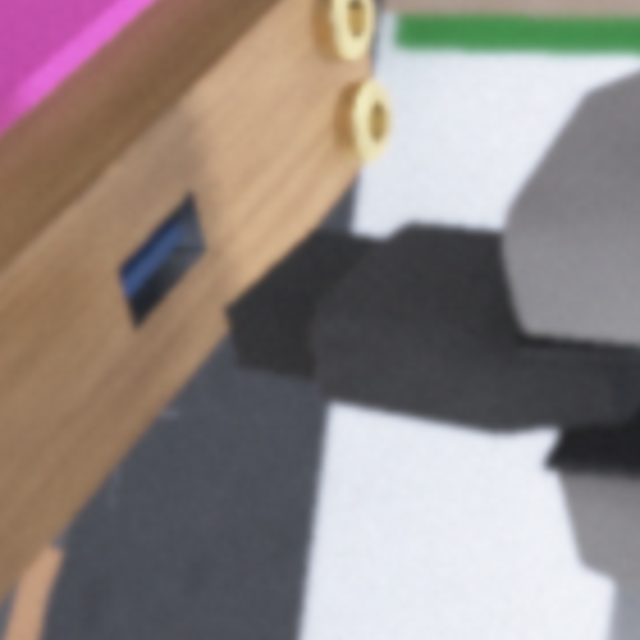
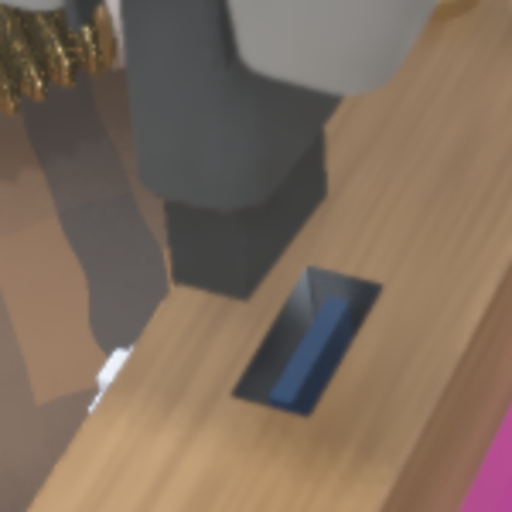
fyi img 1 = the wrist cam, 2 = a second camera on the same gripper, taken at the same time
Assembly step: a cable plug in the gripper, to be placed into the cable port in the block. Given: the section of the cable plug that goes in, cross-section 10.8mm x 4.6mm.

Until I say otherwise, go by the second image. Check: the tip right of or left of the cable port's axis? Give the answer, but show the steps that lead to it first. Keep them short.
Tip at x=252, y=241, cable port at x=308, y=339
Gap along the axis ≈ 7.4 mm
Pushed straight in, it lands at x=266, y=330
Its miss has a component of 40.7 px left
Scale that way ≈ 17.05 px/mm
Offset = 40.7 / 17.05 = 2.4 mm
Answer: Left

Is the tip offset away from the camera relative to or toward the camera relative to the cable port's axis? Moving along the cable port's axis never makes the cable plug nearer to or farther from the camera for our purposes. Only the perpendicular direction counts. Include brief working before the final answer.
The second image: tip at x=252, y=241, cable port at x=308, y=339
The first image: tip at x=272, y=296, cable port at x=164, y=259
Let g be the gap along the axis, d the offset away from the second image's camera, and s the offset to the right in the second image
s ≈ -2.4 mm
In the second image it looks 5.9 mm out along the axis: 0.69 g + 0.72 d + 0.01 s = 5.9
In the first image it looks 7.2 mm out along the axis: 0.87 g - 0.23 d - 0.44 s = 7.2
Solving: g = 7.4 mm, d = 1.2 mm
Answer: Away

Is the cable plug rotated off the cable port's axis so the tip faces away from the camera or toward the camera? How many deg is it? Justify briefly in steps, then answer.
If it were straight, the cable plug would be seen about 46° from end-on
It's seen about 53° from end-on
Its back end leans 53 - 46 = 7° away from the camera, so its tip points toward the camera
Answer: Toward, 7°

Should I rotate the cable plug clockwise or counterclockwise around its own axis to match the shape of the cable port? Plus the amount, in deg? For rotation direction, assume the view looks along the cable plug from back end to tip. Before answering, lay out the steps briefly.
Across its tip, its midline runs from x=214, y=231 to x=289, y=250
Matched to the cable port, that would run from x=215, y=231 to x=289, y=250
So it's rolled about 0°
Answer: 0°

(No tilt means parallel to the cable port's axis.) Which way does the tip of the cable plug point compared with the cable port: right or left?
Left

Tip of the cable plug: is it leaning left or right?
Left.

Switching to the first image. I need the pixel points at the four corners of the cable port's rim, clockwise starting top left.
x=192, y=188, x=208, y=250, x=134, y=333, x=116, y=269

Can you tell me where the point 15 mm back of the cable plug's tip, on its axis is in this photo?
x=492, y=328

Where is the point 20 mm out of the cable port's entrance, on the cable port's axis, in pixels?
x=458, y=271

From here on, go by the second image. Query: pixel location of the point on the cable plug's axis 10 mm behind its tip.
x=241, y=91

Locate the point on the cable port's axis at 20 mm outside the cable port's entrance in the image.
x=272, y=76

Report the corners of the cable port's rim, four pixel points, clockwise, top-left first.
x=307, y=264, x=385, y=284, x=309, y=418, x=228, y=396

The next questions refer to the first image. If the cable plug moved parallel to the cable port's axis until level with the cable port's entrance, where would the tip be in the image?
x=173, y=290
